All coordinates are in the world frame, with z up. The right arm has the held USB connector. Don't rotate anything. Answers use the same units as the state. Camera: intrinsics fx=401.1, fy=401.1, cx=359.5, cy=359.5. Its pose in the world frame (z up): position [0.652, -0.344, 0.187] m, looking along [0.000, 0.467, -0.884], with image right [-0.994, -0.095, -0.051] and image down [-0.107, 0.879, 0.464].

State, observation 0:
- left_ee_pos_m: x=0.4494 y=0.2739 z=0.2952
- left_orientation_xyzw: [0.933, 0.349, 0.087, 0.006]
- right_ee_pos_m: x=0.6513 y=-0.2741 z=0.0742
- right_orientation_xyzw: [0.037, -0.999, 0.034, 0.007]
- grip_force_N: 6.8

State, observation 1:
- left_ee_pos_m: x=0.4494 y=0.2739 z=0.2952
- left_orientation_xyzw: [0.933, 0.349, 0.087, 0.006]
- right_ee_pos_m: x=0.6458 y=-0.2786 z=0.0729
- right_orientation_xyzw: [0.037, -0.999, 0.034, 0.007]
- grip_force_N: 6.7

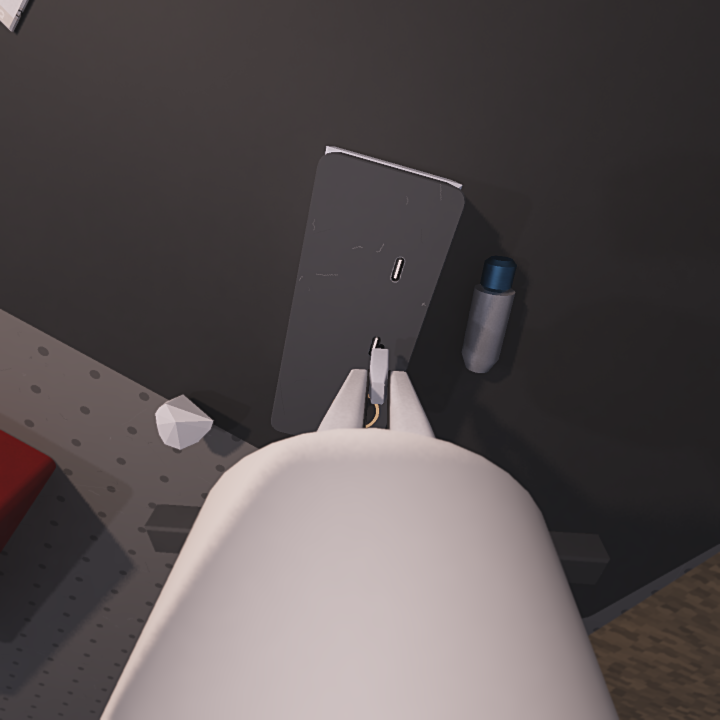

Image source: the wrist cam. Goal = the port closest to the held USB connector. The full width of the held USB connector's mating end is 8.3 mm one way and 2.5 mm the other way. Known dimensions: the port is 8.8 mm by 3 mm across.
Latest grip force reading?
6.7 N
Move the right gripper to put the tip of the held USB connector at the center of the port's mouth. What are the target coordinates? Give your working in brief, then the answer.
Now at x=0.6458 y=-0.2786 z=0.0729
Move by x=0.0022 y=0.0016 z=-0.0086
x: 0.6458 + 0.0022 = 0.6480
y: -0.2786 + 0.0016 = -0.2770
z: 0.0729 - 0.0086 = 0.0643
Final answer: x=0.6480 y=-0.2770 z=0.0643
